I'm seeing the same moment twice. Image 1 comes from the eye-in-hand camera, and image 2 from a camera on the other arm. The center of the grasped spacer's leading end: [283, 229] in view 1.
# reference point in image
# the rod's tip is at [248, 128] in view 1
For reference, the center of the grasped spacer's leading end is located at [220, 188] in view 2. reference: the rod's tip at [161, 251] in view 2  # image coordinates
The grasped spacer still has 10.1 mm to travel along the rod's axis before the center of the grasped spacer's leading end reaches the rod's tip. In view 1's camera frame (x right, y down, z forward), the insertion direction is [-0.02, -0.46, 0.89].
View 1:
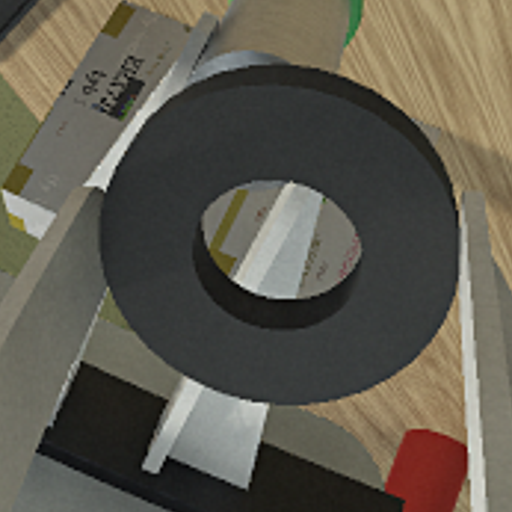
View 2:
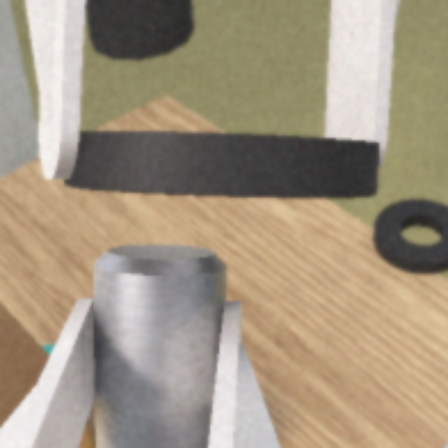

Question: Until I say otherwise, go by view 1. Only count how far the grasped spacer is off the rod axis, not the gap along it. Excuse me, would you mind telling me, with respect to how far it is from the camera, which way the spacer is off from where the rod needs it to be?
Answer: Too far from the camera
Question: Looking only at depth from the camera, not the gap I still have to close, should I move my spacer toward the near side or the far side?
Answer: Toward the near side.
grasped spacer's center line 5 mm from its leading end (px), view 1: [278, 249]
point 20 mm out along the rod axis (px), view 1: [223, 199]
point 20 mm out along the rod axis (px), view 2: [165, 116]
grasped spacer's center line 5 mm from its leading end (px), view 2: [221, 152]
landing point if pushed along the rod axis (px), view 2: [218, 259]
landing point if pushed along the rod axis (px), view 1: [291, 193]
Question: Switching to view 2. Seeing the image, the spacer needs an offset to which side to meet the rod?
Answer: The left
